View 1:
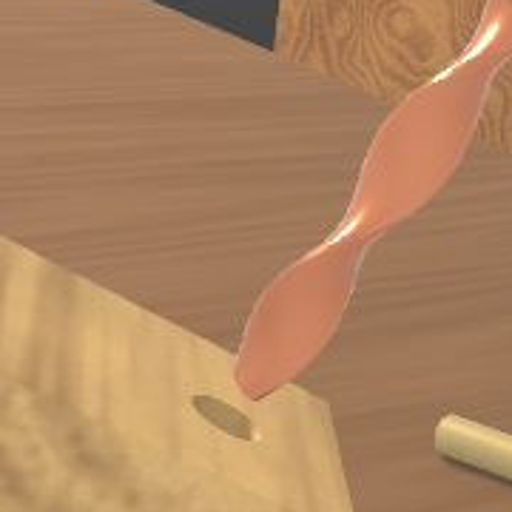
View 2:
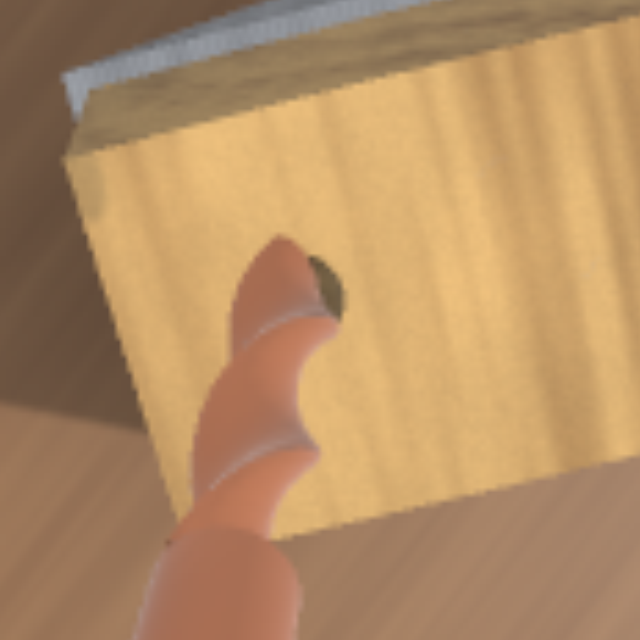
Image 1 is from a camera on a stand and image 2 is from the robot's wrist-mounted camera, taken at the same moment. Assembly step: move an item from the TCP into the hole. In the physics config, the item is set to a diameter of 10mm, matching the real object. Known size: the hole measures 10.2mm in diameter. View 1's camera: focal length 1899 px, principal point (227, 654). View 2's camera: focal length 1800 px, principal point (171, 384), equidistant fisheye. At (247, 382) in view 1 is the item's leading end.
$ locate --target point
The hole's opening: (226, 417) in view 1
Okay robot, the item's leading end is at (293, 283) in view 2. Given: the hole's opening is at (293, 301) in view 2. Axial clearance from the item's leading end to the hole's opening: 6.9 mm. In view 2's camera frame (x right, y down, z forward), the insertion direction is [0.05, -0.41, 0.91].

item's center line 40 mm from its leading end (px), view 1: (442, 113)
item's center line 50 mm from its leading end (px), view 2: (235, 548)
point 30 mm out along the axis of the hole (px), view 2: (296, 435)
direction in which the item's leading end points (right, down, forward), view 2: [0.14, -0.41, 0.90]
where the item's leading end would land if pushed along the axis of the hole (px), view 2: (292, 257)
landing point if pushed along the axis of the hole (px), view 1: (220, 427)
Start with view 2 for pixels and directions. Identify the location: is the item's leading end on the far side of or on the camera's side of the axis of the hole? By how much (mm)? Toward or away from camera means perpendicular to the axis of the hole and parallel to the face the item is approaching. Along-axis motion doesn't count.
camera's side, 4.5 mm
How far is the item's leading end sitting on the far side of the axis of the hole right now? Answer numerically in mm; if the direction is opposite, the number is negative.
-4.5
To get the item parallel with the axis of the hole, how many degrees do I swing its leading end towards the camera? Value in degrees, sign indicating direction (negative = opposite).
-0.1
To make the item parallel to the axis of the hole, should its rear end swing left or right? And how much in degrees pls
right, 5.1°
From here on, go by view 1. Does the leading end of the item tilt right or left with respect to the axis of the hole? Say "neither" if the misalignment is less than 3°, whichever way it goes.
left
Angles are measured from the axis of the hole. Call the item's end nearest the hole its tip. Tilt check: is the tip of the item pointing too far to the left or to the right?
left
